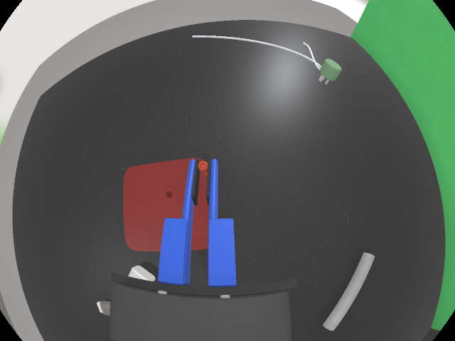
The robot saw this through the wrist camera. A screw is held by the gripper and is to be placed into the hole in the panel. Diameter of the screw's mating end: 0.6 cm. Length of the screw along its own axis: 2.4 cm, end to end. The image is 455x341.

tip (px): (205, 173)
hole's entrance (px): (169, 194)
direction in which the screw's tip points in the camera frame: [-0.01, 0.30, 0.95]
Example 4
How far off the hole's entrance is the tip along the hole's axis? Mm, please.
Can't tell exactly from this far: roughly 0 to 12 mm. A closer look would help.
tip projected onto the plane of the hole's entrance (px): (206, 174)
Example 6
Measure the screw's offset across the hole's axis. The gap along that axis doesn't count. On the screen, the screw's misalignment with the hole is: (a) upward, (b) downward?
(a) upward
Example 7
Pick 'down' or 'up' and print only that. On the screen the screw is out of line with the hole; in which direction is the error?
up
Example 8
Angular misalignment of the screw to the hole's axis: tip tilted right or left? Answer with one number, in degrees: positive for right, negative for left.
0
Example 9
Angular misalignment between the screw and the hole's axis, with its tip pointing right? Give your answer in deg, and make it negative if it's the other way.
0
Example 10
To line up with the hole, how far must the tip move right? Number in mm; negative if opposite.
-38
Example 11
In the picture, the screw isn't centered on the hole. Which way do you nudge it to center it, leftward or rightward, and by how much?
Leftward, 38 mm
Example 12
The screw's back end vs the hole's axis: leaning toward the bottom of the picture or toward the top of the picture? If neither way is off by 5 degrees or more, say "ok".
ok
